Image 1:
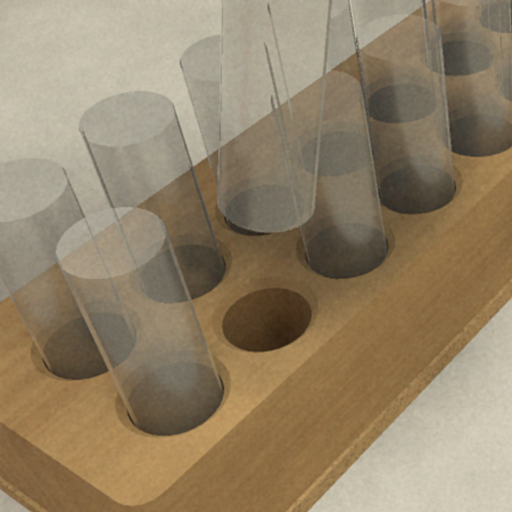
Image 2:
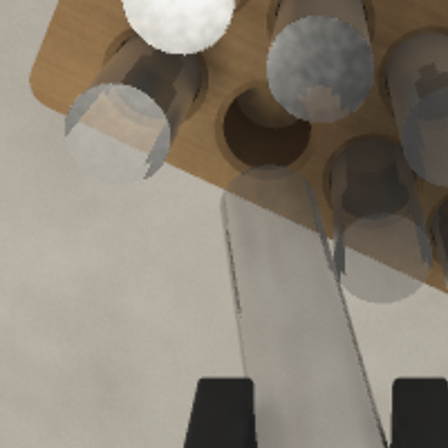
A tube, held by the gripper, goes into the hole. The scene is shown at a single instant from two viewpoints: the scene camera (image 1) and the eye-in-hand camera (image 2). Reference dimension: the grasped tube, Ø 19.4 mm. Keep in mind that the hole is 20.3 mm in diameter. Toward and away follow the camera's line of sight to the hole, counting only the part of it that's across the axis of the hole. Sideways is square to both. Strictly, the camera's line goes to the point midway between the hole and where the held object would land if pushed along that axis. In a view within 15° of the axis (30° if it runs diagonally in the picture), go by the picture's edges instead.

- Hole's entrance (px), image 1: (265, 313)
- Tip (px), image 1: (266, 208)
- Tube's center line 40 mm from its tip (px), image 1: (275, 28)
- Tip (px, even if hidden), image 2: (267, 203)
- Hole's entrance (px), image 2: (266, 131)
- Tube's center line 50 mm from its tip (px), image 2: (303, 368)
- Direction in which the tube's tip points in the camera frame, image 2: [-0.17, -0.57, 0.80]
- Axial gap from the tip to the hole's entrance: 30.6 mm
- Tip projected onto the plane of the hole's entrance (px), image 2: (274, 155)
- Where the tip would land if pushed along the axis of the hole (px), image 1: (292, 310)

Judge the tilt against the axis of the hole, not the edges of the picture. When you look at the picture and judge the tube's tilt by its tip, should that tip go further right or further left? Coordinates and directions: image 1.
The tip should go further right.

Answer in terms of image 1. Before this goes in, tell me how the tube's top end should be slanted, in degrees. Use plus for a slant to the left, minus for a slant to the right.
+14°

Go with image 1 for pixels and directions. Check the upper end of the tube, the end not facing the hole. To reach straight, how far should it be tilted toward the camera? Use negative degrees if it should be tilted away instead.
3°

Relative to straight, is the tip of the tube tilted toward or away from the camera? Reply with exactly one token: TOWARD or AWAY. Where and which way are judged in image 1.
TOWARD
